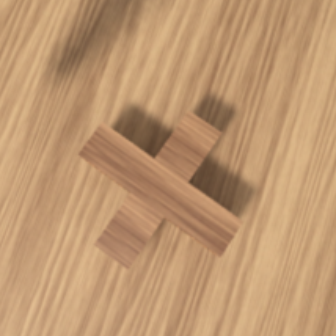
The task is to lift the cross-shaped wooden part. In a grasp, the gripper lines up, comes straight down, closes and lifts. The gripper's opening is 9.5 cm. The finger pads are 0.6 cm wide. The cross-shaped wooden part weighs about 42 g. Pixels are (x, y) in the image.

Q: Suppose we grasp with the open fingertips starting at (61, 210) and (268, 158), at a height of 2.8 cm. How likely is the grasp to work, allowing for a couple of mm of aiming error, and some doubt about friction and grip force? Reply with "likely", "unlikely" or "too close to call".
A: too close to call
